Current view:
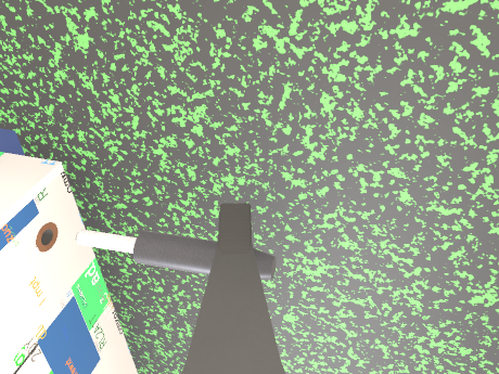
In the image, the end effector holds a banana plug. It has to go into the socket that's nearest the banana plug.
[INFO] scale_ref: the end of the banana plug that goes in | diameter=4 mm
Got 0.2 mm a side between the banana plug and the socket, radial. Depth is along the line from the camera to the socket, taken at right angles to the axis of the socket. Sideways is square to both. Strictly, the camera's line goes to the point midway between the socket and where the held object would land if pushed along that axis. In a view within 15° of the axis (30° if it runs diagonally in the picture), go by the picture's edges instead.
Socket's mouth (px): [47, 237]
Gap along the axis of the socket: 10 mm
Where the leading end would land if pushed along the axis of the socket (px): [48, 229]
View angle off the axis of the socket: 51.2 deg
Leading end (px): [78, 236]
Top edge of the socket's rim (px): [49, 228]
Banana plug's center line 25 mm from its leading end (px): [166, 250]
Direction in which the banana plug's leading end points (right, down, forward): [-0.97, -0.09, 0.21]
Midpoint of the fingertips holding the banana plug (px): [235, 242]

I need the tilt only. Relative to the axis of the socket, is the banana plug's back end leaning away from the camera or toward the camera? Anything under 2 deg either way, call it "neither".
Away
